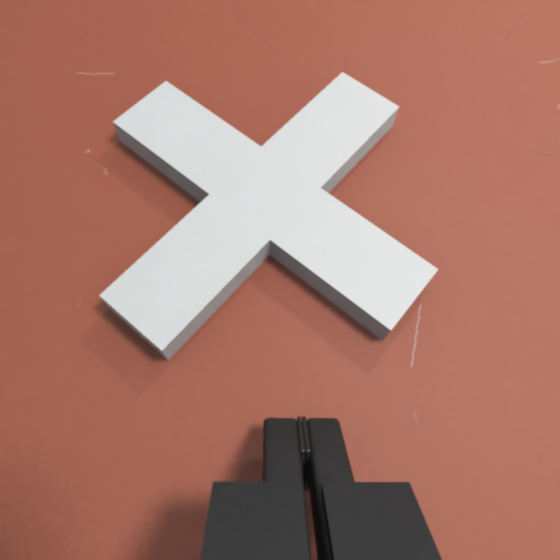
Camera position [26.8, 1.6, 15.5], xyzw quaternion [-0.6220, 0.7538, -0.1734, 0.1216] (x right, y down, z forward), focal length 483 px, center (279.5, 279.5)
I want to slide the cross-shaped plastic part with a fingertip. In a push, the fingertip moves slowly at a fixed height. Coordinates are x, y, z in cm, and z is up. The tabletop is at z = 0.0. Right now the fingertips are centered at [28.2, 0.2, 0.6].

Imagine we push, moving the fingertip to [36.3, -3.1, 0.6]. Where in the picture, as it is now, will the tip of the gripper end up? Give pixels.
[342, 192]

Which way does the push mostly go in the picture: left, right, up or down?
up

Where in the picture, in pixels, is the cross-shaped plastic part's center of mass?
[265, 199]

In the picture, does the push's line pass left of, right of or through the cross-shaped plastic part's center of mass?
Right of it

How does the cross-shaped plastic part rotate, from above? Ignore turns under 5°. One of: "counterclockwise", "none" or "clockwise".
counterclockwise

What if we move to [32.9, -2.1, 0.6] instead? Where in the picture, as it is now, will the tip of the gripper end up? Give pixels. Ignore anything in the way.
[337, 281]

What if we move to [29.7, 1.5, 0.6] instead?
[248, 395]

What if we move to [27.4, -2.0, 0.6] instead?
[381, 449]

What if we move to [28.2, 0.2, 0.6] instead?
[299, 435]
